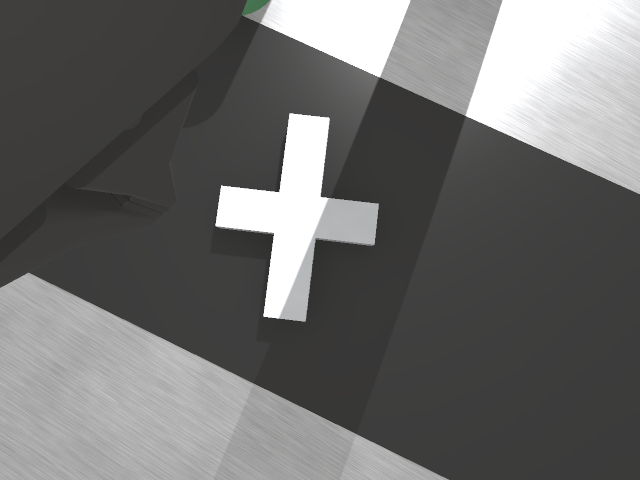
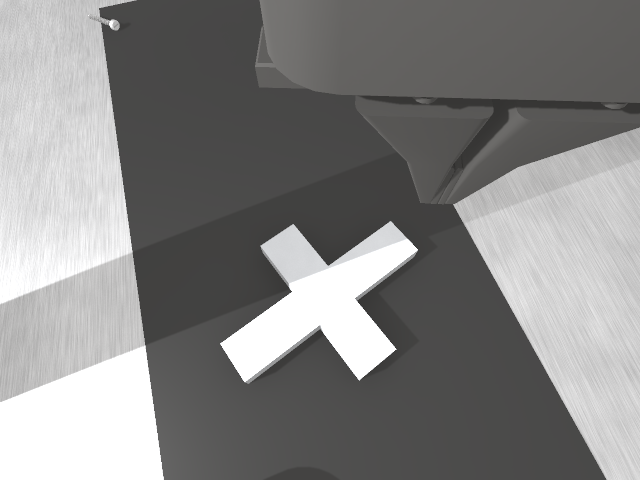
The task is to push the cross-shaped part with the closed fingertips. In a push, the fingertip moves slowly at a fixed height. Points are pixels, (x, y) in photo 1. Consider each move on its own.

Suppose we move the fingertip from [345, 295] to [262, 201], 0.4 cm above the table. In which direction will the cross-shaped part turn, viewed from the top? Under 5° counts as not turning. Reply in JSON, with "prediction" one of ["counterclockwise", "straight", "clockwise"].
{"prediction": "clockwise"}

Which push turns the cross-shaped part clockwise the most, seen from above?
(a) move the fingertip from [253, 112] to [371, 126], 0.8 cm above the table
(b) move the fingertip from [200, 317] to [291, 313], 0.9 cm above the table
(a)

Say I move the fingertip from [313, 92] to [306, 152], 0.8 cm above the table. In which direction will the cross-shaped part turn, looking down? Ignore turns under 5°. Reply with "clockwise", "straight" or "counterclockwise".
straight

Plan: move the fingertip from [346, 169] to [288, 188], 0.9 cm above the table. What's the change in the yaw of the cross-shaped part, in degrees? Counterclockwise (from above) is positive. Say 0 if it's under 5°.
22

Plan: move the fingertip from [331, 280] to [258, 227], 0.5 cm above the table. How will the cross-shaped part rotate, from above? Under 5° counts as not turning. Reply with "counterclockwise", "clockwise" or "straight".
clockwise

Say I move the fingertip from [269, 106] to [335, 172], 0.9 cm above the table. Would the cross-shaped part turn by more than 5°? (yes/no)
yes
